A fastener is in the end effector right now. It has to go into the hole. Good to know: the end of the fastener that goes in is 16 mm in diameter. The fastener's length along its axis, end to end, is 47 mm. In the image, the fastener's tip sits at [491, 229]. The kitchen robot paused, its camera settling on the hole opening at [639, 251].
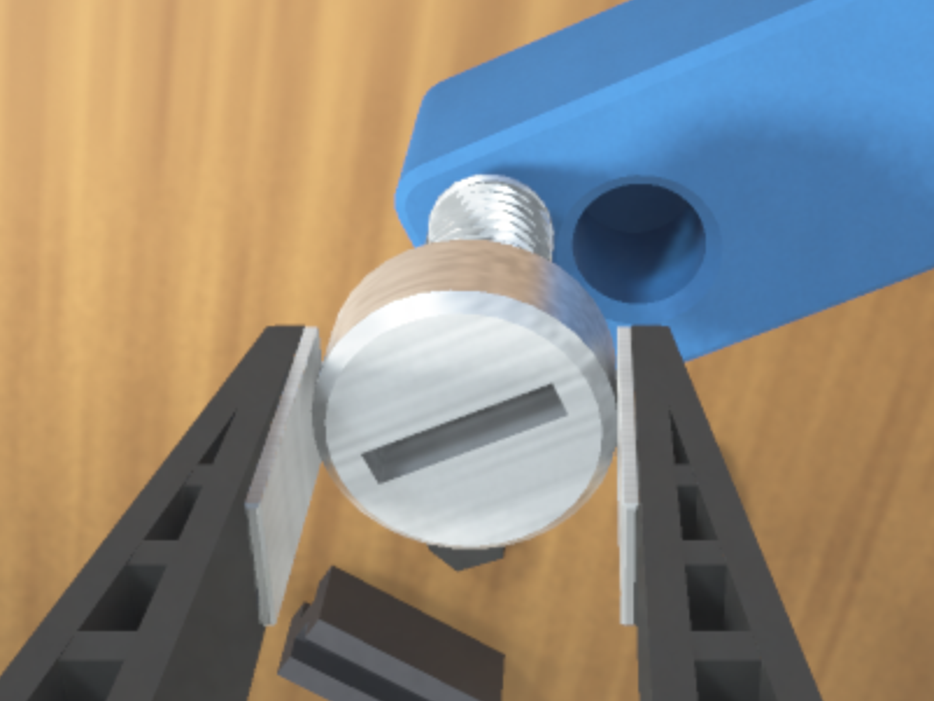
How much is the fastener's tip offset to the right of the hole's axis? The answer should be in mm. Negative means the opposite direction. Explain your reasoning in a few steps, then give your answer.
Tip at [491, 229], hole at [639, 251]
Gap along the axis ≈ 3.1 mm
Pushed straight in, it lands at [493, 218]
Its miss has a component of 147.3 px to the left
Scale that way ≈ 7.79 px/mm
Offset = 147.3 / 7.79 = 18.9 mm
Answer: -18.9

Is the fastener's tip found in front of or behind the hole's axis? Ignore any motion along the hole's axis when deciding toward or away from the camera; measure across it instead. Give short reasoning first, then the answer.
Tip at [491, 229], hole at [639, 251]
Gap along the axis ≈ 3.1 mm
Pushed straight in, it lands at [493, 218]
Its miss has a component of 27.8 px toward the viewer
Scale that way ≈ 7.03 px/mm
Offset = 27.8 / 7.03 = 4.0 mm
Answer: In front

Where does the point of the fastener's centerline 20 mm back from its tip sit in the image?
[481, 304]

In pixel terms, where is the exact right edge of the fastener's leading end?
[549, 231]

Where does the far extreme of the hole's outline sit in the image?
[636, 311]

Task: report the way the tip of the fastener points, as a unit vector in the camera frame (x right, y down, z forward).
[0.00, -0.47, 0.88]

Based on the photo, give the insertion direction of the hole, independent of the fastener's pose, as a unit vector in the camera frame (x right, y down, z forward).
[0.00, -0.47, 0.88]

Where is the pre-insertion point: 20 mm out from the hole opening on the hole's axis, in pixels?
[644, 326]

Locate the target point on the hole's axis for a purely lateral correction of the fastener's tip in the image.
[640, 262]

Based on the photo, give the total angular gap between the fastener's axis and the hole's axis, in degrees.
0
